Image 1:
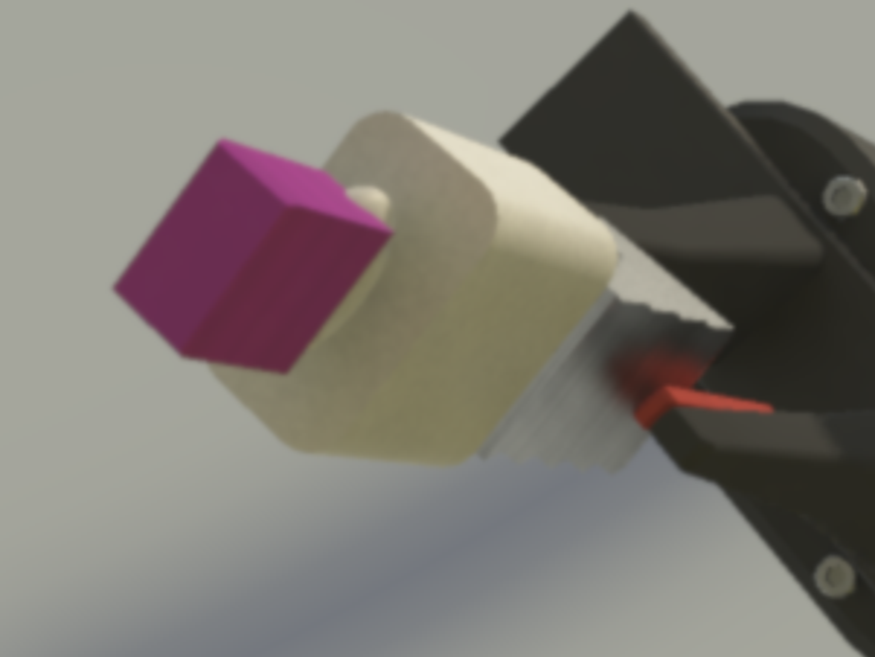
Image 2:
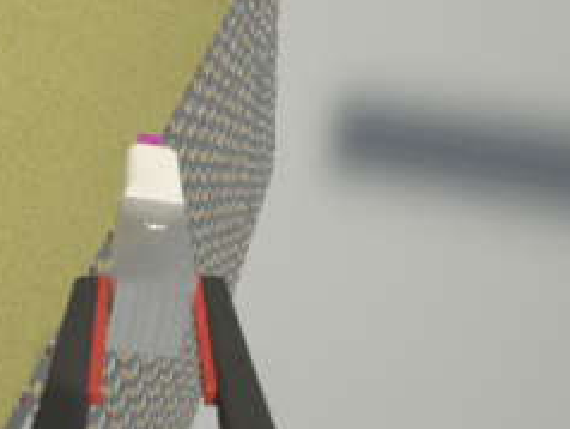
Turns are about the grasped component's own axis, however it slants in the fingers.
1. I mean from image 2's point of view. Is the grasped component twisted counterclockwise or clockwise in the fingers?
Clockwise

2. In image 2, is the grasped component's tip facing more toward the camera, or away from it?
Away

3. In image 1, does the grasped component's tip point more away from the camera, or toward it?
Toward

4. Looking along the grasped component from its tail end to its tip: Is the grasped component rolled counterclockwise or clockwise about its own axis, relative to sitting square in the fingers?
Clockwise
